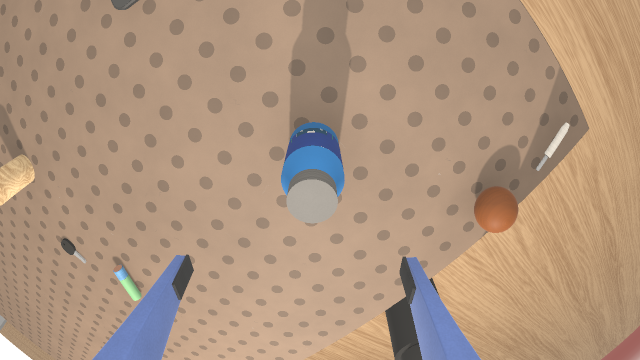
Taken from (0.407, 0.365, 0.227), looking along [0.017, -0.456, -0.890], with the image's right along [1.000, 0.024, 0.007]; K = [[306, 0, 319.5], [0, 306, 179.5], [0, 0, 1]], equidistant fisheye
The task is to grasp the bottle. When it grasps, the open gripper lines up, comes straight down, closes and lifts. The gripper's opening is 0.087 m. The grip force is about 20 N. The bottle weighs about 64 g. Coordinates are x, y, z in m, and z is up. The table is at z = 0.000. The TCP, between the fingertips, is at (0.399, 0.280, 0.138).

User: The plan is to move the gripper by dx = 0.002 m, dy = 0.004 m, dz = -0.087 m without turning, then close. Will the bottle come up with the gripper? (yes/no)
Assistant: yes
